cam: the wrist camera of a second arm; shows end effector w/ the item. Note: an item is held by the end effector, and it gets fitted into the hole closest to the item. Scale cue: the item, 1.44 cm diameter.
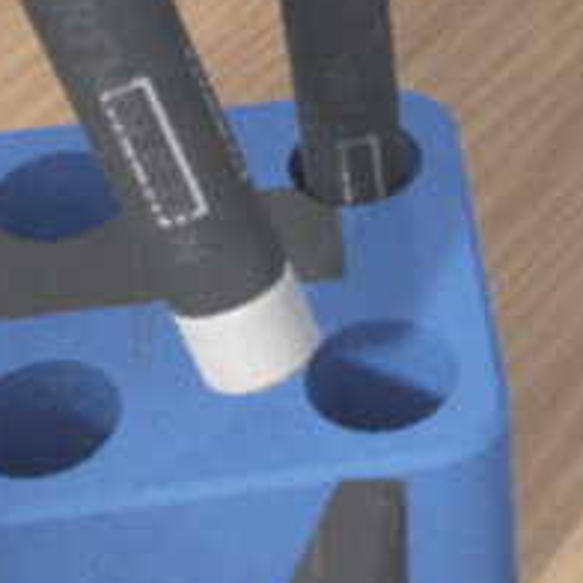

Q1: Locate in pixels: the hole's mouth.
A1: (380, 374)
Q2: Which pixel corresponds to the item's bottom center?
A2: (264, 361)
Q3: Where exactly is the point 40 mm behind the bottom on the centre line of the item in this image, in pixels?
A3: (125, 60)
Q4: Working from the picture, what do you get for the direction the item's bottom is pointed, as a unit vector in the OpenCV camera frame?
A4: [0.28, 0.81, 0.51]
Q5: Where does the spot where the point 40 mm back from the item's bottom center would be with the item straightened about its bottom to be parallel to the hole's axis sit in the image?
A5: (210, 91)
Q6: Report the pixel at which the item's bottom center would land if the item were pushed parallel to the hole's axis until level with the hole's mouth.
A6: (276, 420)
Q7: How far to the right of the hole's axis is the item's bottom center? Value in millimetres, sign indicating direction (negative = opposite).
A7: -13.6
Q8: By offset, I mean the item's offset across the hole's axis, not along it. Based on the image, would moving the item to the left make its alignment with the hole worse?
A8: Yes
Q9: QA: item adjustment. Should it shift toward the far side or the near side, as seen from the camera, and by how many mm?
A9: Far side, 4.6 mm
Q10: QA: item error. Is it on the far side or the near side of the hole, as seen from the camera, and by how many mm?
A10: Near side, 4.6 mm
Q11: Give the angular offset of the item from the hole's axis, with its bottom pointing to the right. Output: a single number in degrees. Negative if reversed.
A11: 12
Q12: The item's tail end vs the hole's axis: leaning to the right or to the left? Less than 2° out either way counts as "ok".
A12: left
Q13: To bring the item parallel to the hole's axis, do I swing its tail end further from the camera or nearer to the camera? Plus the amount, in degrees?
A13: nearer, 16°
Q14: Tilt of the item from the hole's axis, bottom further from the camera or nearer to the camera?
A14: nearer
